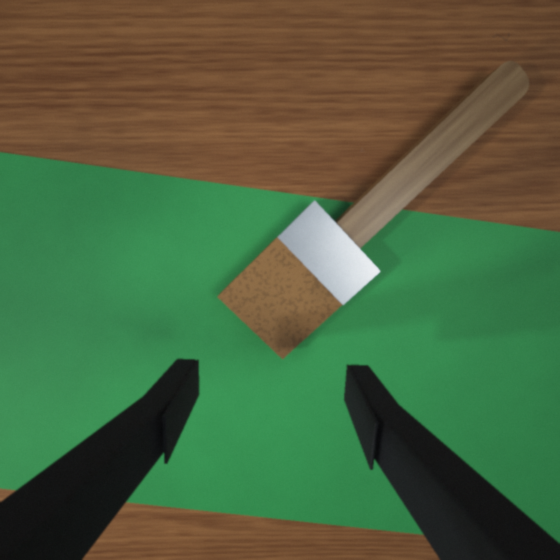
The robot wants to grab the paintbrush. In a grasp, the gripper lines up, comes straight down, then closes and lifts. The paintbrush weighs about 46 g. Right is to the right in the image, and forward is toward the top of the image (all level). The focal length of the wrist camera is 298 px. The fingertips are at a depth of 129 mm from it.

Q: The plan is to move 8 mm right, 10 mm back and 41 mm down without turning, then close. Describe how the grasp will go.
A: It slips out as the fingers close.

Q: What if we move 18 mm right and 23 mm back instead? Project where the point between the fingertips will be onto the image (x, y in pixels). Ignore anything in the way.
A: (313, 427)

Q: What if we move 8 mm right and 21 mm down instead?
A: (289, 358)
